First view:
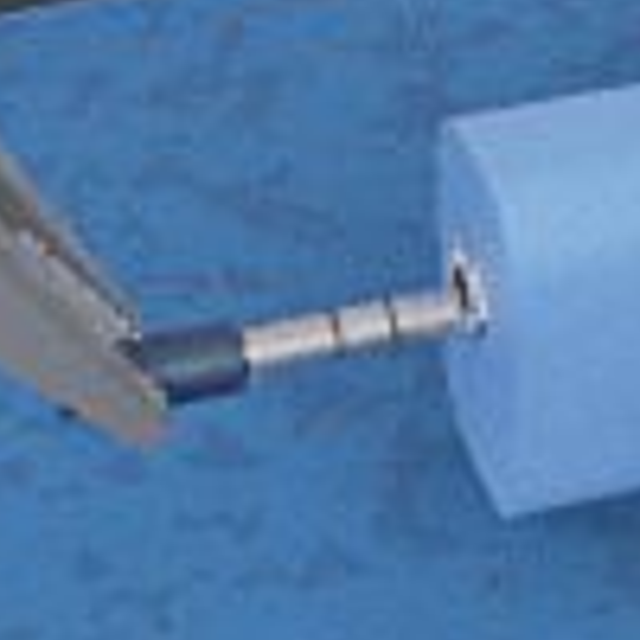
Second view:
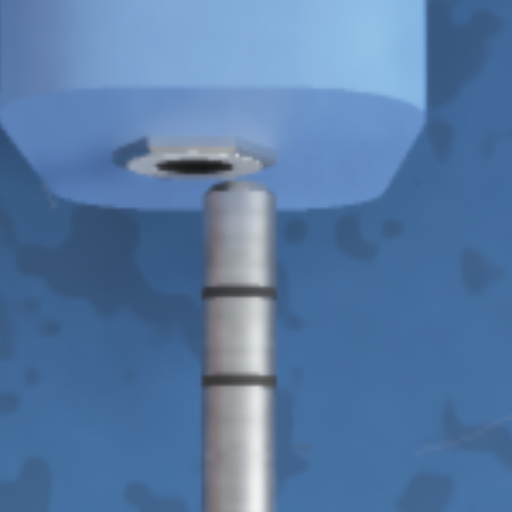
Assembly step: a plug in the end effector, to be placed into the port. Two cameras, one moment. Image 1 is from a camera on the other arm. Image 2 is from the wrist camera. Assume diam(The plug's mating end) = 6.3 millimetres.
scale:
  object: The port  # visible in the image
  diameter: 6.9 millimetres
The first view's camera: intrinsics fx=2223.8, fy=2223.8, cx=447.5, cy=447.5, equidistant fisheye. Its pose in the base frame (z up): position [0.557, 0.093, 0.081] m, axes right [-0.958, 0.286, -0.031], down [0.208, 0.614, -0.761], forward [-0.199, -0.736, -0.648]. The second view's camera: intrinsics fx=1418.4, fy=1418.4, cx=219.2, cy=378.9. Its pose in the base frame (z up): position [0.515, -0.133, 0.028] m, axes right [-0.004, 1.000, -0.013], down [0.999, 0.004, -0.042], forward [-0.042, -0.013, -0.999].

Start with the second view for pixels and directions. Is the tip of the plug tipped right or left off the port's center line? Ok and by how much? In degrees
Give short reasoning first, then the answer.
Tip at [239, 185]
20 mm back along its center line: [238, 416]
If it were straight, that would be at [238, 416]
The difference has a component of 0.0 px right
At about 11.63 px/mm, that's 0.0 / 11.63 = 0.0 mm
Its back end leans asin(0.0 / 20) = 0° that way
Final answer: 0°

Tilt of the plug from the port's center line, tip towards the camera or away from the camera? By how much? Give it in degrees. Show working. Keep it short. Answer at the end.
If it were straight, the plug would be seen about 80° from end-on
It's seen about 80° from end-on
Its back end leans 80 - 80 = 0°
Final answer: 0°

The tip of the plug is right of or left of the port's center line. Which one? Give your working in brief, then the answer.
Tip at [239, 185], port at [194, 166]
Gap along the axis ≈ 1.7 mm
Pushed straight in, it lands at [239, 166]
Its miss has a component of 44.8 px right
Scale that way ≈ 11.54 px/mm
Offset = 44.8 / 11.54 = 3.9 mm
Final answer: Right
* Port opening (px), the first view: [462, 290]
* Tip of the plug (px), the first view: [458, 309]
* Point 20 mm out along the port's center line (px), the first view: [316, 320]
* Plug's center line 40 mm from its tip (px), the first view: [161, 371]
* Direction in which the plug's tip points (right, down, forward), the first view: [0.96, -0.21, 0.20]
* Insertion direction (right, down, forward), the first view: [0.96, -0.21, 0.20]
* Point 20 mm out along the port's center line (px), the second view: [193, 397]
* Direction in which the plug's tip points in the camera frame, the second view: [0.00, -1.00, 0.04]
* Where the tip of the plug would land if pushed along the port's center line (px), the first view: [470, 307]
